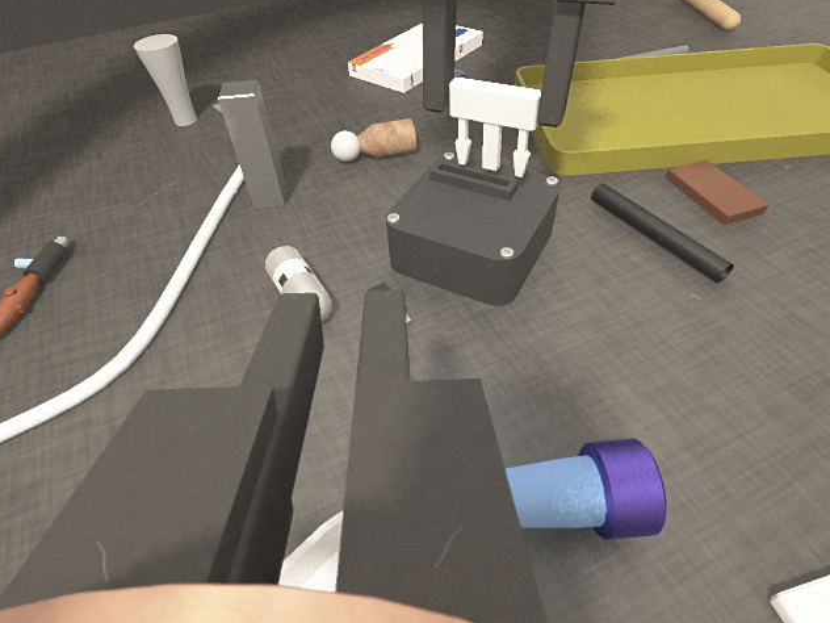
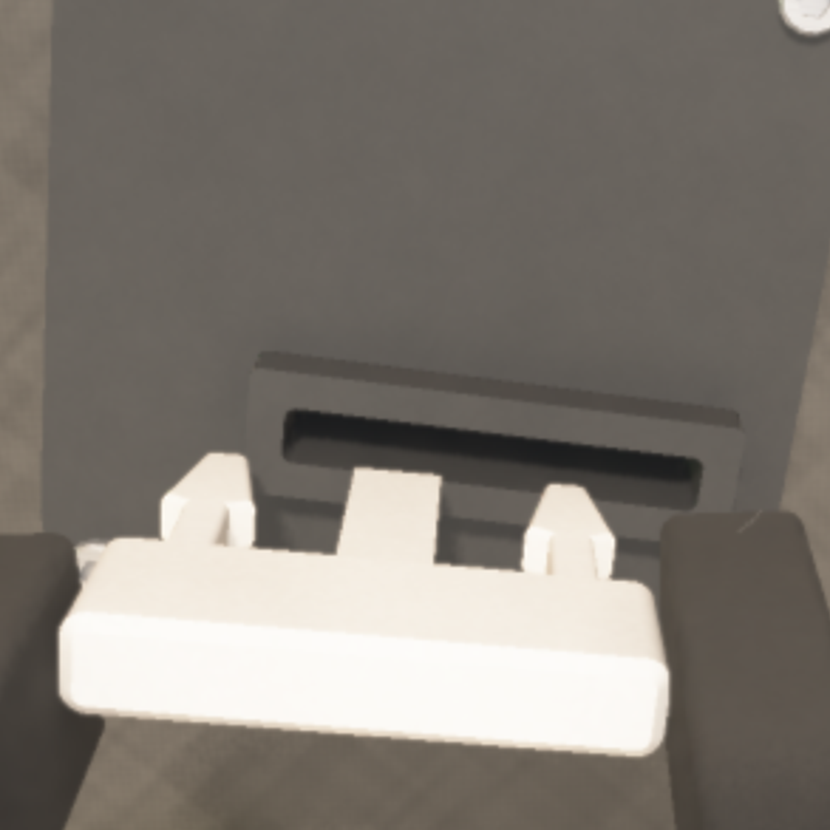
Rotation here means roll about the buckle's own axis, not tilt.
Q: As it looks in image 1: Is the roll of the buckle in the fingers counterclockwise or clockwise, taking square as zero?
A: Clockwise
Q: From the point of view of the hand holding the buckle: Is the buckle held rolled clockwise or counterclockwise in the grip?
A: Clockwise
